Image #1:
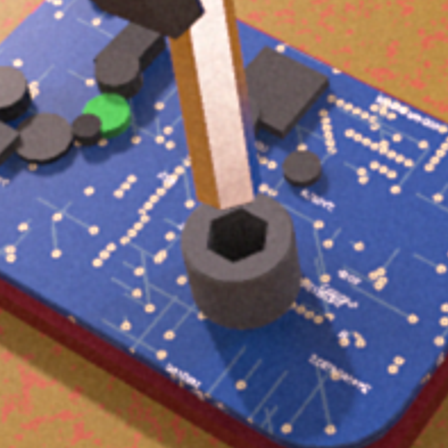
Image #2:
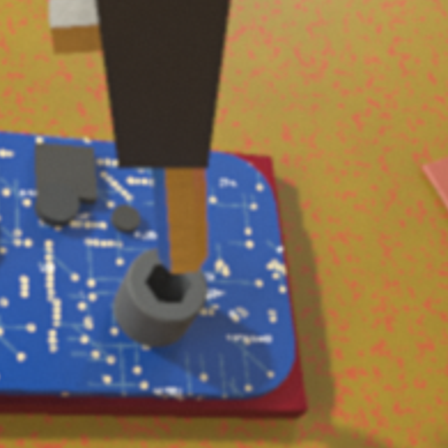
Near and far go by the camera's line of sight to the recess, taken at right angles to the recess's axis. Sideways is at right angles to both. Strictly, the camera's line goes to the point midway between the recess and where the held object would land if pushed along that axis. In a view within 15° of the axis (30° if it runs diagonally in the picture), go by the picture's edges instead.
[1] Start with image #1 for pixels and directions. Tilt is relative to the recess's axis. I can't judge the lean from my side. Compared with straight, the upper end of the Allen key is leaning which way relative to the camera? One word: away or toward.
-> away

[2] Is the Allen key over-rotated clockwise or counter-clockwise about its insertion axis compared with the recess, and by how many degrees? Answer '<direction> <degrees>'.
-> clockwise 5
